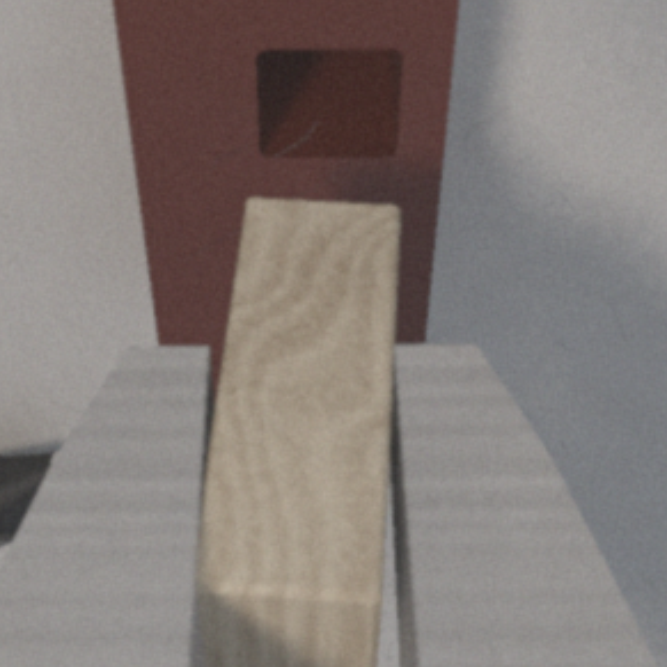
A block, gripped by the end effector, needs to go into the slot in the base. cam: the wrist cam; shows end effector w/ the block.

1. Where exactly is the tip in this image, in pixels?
(323, 250)
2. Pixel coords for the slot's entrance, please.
(328, 105)
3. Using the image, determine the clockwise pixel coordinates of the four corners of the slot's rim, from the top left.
(255, 49), (403, 48), (396, 157), (259, 158)
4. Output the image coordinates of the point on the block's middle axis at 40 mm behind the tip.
(291, 582)
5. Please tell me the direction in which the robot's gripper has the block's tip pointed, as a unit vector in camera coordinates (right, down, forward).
[0.08, -0.75, 0.65]
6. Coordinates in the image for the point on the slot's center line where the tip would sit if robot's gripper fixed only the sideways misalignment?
(333, 252)
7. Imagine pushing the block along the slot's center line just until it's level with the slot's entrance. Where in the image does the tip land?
(319, 102)
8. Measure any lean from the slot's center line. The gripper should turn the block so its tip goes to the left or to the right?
So the tip goes to the left.
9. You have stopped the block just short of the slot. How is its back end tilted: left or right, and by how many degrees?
Left, 5°
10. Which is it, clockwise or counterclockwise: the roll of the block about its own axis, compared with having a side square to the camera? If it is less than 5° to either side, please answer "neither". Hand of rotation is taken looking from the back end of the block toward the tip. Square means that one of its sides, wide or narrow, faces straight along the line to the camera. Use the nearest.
neither
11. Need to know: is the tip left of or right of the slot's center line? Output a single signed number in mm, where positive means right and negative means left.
-1.1
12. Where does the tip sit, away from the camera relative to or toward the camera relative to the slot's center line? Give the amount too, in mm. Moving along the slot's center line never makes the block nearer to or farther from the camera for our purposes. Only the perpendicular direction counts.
toward, 0.5 mm
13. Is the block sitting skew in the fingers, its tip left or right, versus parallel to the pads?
right
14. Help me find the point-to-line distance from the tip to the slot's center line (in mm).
1.2 mm
